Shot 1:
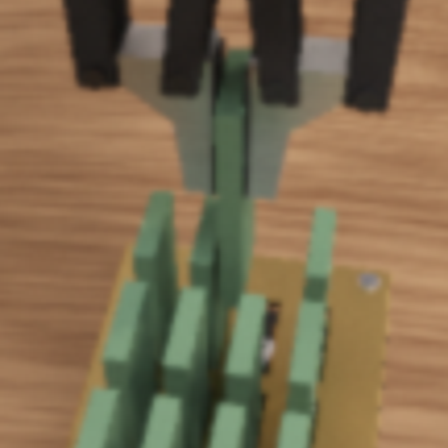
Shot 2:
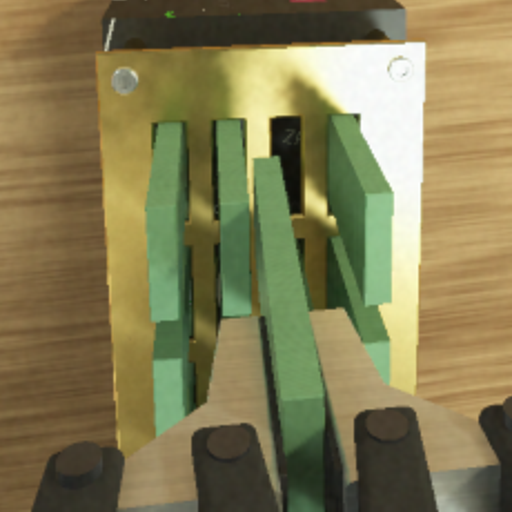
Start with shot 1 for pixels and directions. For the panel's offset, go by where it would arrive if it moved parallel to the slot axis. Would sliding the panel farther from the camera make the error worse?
Yes

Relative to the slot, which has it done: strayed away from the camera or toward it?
away

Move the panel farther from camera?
No

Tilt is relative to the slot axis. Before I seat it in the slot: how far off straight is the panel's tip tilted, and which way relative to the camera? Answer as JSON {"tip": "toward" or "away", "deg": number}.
{"tip": "away", "deg": 4}

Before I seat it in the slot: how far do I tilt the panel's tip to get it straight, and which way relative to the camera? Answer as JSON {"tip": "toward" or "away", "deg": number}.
{"tip": "toward", "deg": 4}

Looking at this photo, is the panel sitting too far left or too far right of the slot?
It's sitting too far left.
